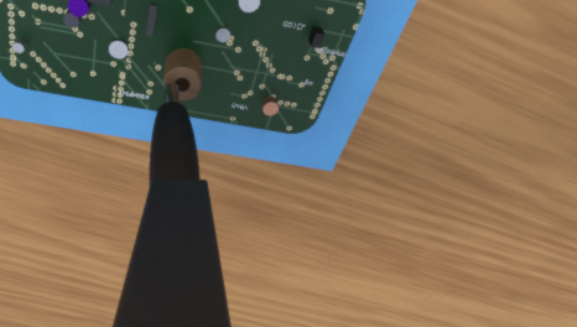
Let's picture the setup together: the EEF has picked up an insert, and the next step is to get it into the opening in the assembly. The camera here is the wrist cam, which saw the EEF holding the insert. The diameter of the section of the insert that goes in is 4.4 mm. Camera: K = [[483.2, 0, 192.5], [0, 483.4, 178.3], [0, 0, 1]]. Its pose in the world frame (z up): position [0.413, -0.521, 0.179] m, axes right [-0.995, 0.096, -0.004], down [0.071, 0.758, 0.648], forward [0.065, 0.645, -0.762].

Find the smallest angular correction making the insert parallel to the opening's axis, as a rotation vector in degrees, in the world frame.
[9, 2, 0]

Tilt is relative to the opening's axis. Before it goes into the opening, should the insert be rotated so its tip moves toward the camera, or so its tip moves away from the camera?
It should be rotated so its tip moves away from the camera.

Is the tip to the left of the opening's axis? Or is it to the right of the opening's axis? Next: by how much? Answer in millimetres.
Left, 3 mm

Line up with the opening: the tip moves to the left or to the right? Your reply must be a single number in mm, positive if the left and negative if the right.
-3

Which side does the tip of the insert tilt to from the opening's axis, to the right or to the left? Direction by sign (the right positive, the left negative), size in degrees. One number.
-4

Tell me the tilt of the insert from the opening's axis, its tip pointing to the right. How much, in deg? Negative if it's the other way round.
-4

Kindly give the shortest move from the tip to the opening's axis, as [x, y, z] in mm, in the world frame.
[-3.3, 0.4, 0.0]

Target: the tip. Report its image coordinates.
[171, 87]

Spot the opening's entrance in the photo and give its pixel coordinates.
[182, 84]

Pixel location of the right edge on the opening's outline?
[190, 85]

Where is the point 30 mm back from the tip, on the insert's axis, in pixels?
[173, 158]

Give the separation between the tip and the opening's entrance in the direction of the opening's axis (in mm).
2 mm

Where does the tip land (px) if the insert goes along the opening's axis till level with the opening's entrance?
[171, 84]
